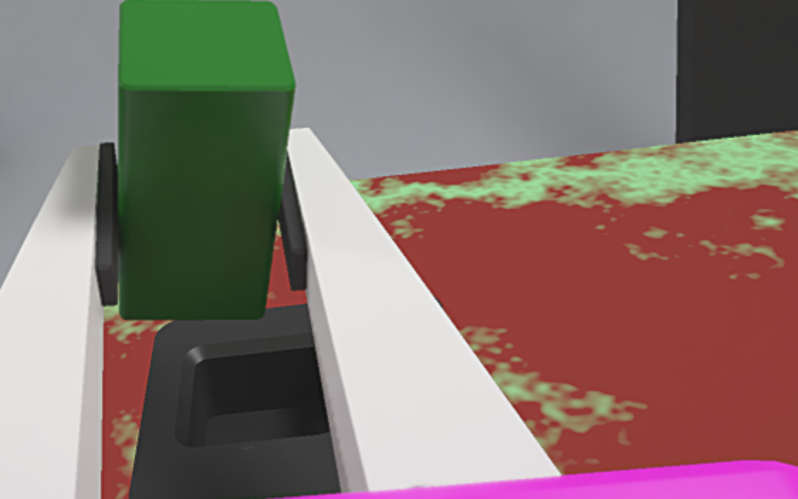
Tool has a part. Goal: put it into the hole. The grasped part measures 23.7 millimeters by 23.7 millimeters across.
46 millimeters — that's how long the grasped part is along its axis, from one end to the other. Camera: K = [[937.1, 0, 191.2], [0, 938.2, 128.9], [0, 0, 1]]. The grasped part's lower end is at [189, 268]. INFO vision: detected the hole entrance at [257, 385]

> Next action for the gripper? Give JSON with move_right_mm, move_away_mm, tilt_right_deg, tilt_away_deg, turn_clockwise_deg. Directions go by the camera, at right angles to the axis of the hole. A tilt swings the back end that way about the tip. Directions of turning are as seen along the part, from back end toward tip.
{"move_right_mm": 7.7, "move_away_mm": 1.8, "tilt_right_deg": -11, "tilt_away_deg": 16, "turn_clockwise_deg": 5}
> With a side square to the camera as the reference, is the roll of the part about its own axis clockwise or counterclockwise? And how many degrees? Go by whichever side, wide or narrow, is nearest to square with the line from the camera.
5.3° counterclockwise
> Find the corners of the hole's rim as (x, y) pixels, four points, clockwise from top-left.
[193, 351], [321, 337], [331, 425], [184, 440]
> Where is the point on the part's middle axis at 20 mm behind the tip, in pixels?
[194, 178]
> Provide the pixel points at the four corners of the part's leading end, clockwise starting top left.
[122, 223], [249, 222], [263, 319], [121, 320]
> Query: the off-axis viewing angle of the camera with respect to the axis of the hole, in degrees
52.7
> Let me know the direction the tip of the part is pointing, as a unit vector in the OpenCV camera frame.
[-0.04, 0.80, 0.60]
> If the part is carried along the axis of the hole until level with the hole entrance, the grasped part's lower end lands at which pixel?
[216, 400]
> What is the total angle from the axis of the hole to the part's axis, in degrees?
19.8
